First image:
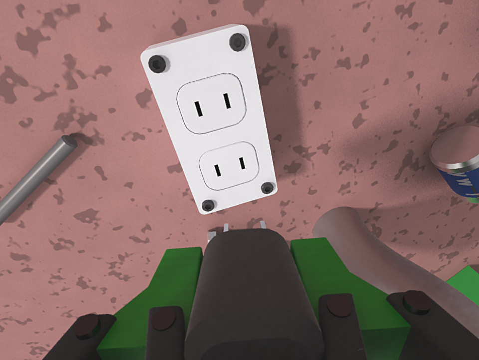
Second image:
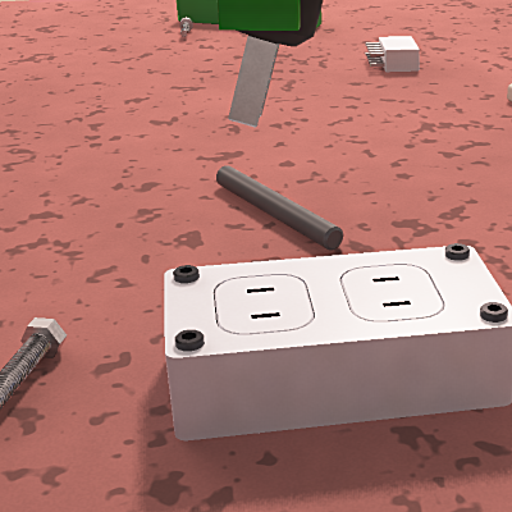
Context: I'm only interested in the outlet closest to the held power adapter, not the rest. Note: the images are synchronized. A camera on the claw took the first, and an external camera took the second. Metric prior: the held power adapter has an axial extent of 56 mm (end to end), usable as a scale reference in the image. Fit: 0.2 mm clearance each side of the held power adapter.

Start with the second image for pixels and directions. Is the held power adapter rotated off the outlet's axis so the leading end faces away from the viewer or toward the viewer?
toward

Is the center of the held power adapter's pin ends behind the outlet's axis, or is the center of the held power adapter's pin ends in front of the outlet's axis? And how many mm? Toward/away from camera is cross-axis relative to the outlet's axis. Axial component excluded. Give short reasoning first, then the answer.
The second image: leading end at (245, 118), outlet at (263, 302)
The first image: leading end at (244, 230), outlet at (230, 167)
Let g be the gap along the axis, d the offset away from the second image's camera, and s the offset to the right in the second image
s ≈ -1.6 mm
In the second image it looks 40.4 mm out along the axis: 0.87 g + 0.49 d = 40.4
In the first image it looks -1.9 mm across the axis (right is positive): -1.0 d + 0.1 s = -1.9
Solving: g = 45.5 mm, d = 1.7 mm
Answer: 1.7 mm behind

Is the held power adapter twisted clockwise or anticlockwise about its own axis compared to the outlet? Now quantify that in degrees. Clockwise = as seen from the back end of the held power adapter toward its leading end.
10° clockwise

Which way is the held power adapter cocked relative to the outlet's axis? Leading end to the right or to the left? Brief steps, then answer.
Leading end at (245, 118)
10 mm back along its center line: (256, 73)
If it were straight, that would be at (242, 72)
The difference has a component of 13.8 px to the right
At about 4.7 px/mm, that's 13.8 / 4.7 = 2.9 mm
Its back end leans asin(2.9 / 10) = 17° that way, so its leading end points to the left
Answer: left

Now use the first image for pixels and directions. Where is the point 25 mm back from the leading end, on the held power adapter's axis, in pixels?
(247, 269)

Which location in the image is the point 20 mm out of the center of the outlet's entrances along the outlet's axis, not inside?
(236, 188)

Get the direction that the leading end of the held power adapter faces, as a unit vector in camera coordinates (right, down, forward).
[-0.01, -0.25, 0.97]

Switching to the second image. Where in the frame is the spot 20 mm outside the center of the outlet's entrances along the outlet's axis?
(258, 226)

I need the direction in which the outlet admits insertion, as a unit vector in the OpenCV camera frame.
[0.00, 0.87, 0.49]

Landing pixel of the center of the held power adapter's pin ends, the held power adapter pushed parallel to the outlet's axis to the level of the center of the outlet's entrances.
(256, 299)

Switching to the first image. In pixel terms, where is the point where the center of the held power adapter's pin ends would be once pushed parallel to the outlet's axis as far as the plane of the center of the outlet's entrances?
(227, 170)

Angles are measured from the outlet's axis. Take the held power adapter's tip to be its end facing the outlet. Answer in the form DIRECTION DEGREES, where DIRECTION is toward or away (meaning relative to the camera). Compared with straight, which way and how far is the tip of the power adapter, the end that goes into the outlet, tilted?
away 18

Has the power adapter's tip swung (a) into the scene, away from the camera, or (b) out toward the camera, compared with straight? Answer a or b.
a

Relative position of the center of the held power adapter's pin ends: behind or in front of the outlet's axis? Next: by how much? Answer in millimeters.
1.4 mm behind
